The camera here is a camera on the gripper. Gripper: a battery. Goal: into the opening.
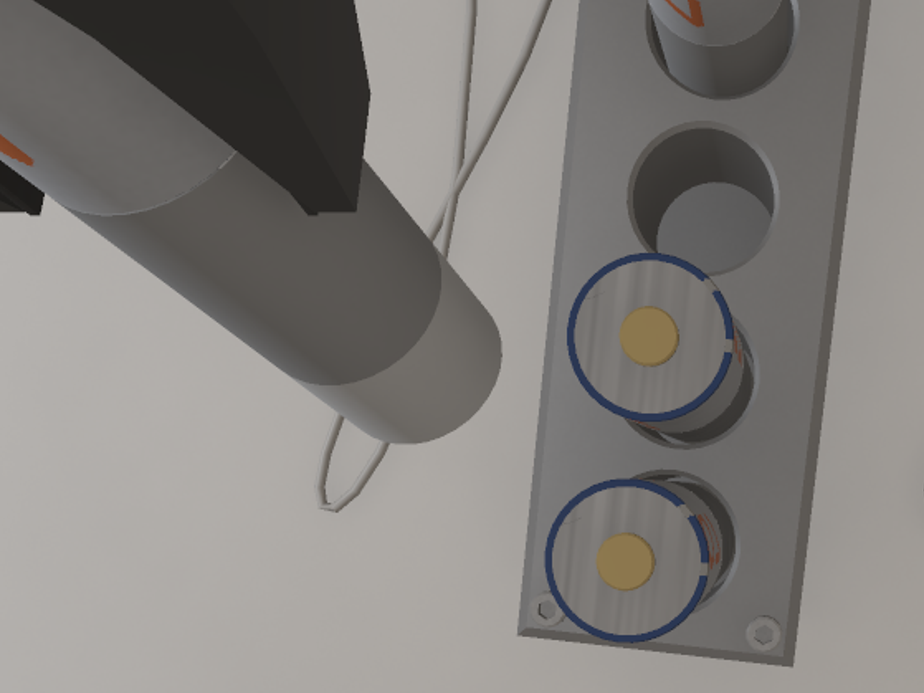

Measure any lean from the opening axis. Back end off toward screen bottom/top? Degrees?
Toward screen top, 20.2°
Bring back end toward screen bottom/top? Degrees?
Toward screen bottom, 20.2°
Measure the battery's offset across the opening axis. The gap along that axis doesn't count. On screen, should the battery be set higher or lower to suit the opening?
higher
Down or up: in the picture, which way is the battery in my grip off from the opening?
down
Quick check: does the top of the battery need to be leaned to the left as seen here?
No.
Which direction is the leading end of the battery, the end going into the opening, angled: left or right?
right
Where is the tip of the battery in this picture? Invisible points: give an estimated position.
[420, 365]
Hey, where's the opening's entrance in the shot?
[703, 199]
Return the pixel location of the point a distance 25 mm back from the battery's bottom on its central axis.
[298, 248]
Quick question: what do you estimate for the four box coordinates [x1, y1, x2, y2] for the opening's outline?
[632, 126, 774, 271]
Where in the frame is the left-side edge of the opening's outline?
[632, 199]
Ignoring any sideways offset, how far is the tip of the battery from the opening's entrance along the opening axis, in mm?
43.5 mm
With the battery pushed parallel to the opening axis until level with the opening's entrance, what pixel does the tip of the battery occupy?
[517, 397]
